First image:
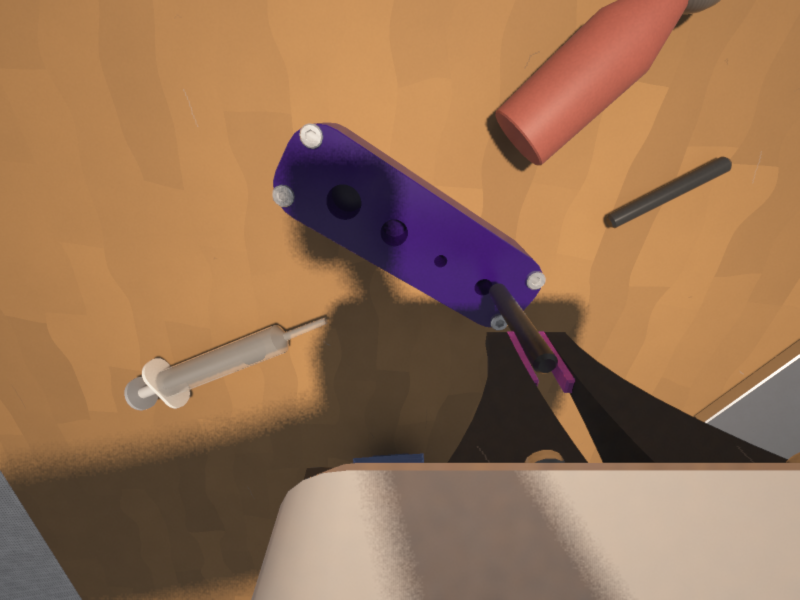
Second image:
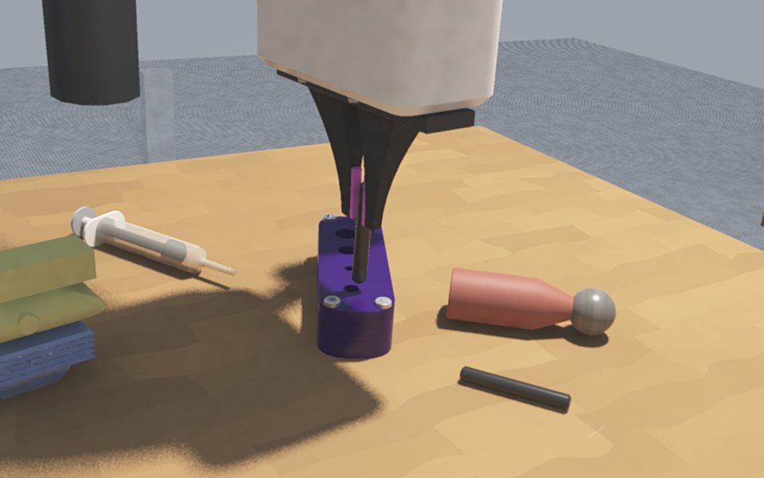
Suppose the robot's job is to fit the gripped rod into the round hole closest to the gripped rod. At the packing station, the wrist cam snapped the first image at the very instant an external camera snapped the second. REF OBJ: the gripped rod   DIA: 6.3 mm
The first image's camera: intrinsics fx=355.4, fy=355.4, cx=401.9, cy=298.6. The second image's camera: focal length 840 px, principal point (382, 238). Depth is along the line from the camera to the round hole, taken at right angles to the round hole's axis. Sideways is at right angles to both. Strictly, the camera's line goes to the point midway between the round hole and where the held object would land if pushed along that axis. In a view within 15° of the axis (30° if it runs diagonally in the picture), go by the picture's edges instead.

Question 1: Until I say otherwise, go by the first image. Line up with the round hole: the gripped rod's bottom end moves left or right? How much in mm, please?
Left, 3.7 mm
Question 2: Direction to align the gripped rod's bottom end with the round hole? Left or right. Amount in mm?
Left, 3.7 mm
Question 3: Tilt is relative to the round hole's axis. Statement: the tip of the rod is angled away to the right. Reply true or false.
false
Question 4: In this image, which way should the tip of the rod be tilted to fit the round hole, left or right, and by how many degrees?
Right, 1.7 degrees
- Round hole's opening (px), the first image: (483, 287)
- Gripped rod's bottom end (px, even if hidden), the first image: (497, 290)
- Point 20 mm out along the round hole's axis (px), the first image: (497, 314)
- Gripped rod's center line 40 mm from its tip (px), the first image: (540, 356)
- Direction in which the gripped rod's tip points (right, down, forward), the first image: [-0.04, -0.45, 0.89]
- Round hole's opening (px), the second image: (351, 288)
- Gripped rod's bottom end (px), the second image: (358, 281)
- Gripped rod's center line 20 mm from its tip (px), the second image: (362, 237)
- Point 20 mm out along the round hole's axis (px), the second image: (353, 245)
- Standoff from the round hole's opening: 4.8 mm
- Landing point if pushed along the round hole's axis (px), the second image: (358, 291)
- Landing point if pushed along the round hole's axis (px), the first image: (493, 284)
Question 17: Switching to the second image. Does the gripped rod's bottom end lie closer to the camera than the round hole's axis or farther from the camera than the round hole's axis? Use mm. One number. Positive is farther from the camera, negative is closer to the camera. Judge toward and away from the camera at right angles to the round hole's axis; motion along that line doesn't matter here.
-2.3
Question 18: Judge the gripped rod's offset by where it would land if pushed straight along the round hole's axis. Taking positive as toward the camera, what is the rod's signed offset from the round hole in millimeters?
+2.3 mm
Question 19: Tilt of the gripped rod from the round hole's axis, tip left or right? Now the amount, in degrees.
Left, 1.5 degrees
